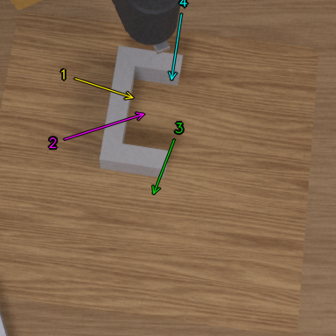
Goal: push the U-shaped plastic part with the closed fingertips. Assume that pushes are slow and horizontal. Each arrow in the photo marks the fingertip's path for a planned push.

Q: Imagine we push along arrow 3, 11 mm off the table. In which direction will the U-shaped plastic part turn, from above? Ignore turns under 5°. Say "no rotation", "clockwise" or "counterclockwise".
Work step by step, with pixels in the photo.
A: The push goes from [174, 139] to [153, 193].
In the photo, it goes mostly down.
The center of mass is at [132, 110].
The push's line passes right of the center of mass.
Pushing down, right of the center of mass, turns it clockwise.
Answer: clockwise
